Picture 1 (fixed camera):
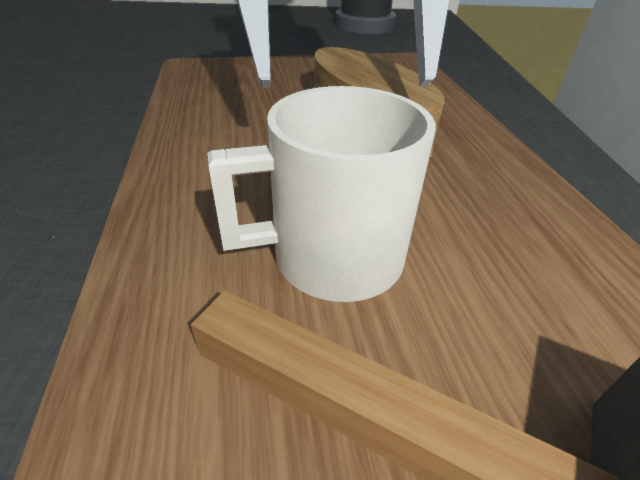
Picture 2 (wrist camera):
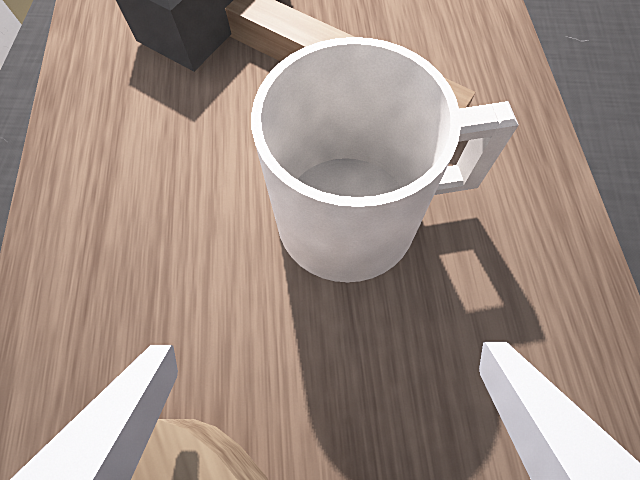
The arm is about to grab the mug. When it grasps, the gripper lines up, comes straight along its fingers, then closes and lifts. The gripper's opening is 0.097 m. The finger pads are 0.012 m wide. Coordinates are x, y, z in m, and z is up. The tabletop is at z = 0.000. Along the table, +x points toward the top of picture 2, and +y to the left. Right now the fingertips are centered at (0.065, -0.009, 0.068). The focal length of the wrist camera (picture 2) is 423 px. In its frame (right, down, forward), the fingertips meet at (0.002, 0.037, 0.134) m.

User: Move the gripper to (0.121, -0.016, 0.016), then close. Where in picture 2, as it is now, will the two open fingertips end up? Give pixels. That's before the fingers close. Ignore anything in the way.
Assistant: (240, 253) and (441, 251)

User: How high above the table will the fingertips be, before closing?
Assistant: 0.016 m

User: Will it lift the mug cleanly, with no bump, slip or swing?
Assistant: No.
